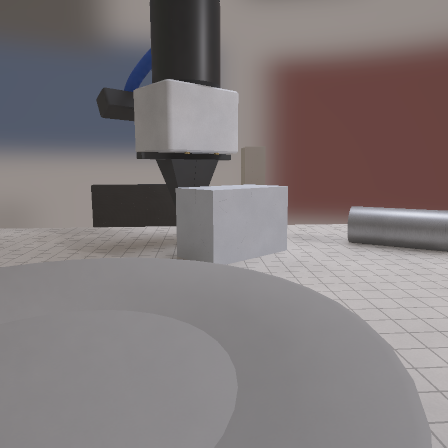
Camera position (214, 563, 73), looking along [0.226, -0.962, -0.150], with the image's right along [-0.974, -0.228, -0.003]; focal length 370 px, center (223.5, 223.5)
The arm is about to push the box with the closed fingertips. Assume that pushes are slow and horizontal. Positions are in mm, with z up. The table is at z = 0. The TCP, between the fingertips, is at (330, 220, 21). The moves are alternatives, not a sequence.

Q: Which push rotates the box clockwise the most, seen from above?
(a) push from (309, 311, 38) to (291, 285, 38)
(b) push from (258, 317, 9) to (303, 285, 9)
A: (b)

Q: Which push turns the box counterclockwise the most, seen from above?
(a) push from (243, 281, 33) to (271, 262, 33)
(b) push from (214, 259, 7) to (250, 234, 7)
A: (b)

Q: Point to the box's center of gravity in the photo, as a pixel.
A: (233, 220)

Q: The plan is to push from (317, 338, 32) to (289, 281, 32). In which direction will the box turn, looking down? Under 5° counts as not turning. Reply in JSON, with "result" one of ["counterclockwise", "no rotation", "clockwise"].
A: {"result": "no rotation"}

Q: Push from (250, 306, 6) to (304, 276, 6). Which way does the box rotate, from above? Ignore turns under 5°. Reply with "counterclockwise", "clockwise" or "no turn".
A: clockwise
